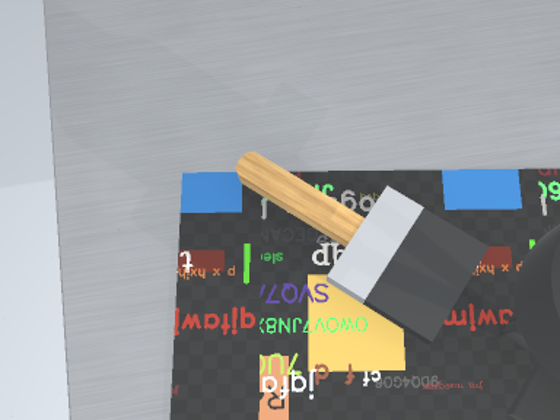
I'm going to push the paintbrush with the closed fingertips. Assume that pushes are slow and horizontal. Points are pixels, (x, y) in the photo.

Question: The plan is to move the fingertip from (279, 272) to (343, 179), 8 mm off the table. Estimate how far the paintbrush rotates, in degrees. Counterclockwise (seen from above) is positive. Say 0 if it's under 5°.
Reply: -32
